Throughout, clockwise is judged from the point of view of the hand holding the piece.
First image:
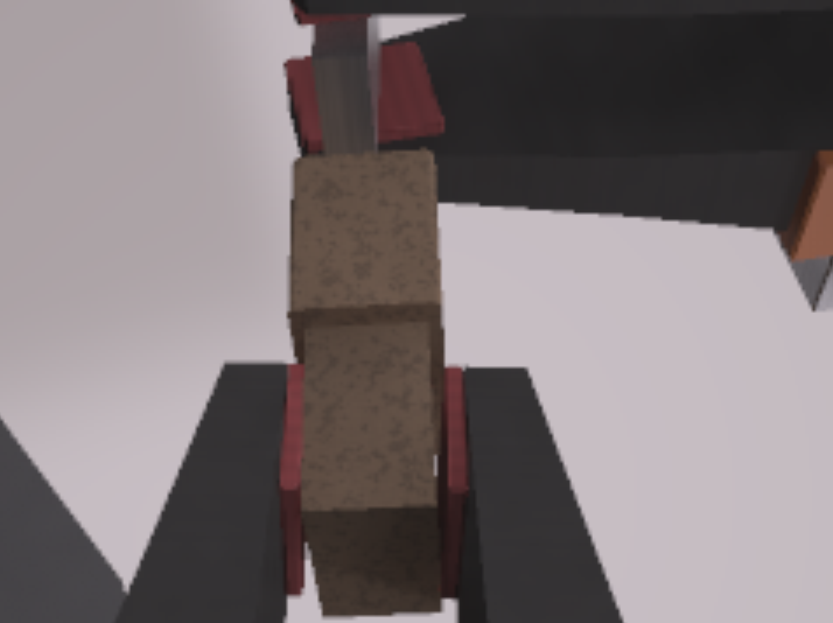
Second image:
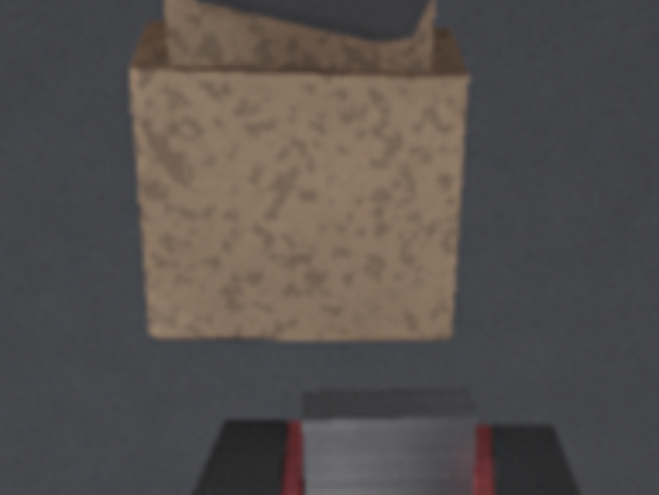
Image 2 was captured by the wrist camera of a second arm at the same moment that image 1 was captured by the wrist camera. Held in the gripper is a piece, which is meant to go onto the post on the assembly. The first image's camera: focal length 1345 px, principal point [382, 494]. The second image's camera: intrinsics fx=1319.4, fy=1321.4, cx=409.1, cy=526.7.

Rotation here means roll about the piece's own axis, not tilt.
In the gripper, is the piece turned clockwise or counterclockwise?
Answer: Counterclockwise
